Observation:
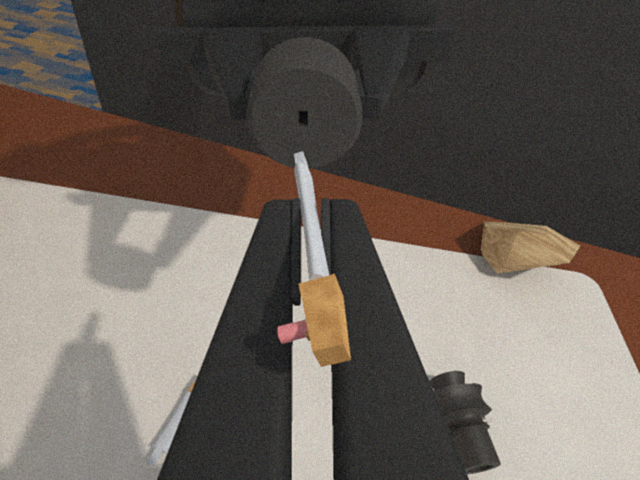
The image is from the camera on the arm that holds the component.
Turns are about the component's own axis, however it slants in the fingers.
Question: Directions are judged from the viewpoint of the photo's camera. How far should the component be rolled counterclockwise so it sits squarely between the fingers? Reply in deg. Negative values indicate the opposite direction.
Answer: -16

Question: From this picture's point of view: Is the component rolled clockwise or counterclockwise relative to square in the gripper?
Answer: counterclockwise

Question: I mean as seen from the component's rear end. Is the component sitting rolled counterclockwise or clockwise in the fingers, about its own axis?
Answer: counterclockwise

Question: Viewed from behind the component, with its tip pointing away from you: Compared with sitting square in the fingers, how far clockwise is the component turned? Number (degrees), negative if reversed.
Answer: -16
